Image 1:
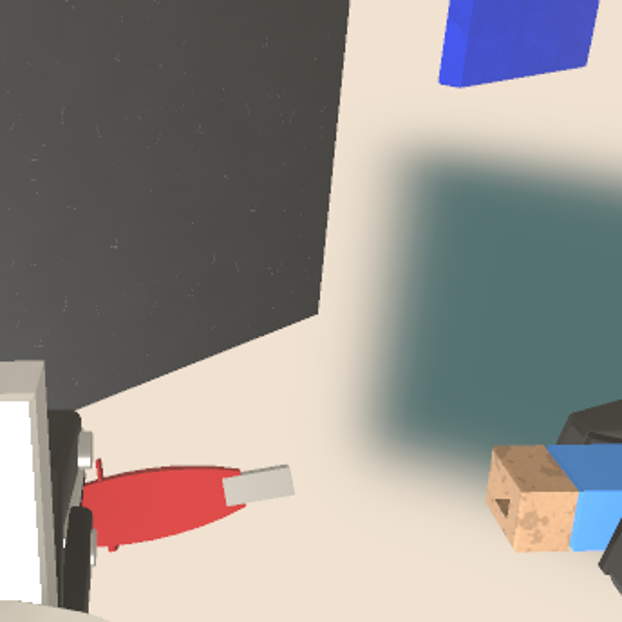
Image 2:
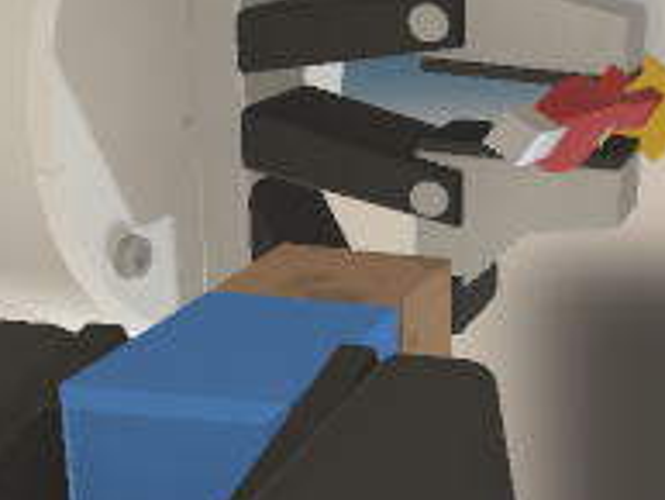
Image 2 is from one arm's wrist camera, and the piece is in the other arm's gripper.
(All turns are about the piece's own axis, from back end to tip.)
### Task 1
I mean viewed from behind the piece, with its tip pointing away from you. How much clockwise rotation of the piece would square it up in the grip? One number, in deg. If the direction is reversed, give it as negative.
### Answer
31.4
